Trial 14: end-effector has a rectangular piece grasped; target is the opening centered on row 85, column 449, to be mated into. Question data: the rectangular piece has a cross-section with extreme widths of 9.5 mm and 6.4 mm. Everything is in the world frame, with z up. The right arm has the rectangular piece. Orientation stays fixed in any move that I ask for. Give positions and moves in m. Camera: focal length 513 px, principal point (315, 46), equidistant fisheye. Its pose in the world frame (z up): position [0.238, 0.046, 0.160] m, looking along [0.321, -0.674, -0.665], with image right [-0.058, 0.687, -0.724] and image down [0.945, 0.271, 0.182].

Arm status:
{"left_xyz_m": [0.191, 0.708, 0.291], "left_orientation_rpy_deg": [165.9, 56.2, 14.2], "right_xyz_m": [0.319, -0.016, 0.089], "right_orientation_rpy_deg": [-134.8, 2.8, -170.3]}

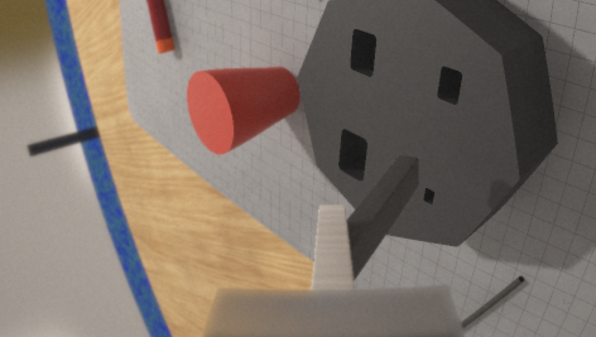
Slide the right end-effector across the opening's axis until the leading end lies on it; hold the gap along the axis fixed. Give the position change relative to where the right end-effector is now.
[-0.021, -0.002, 0.000]
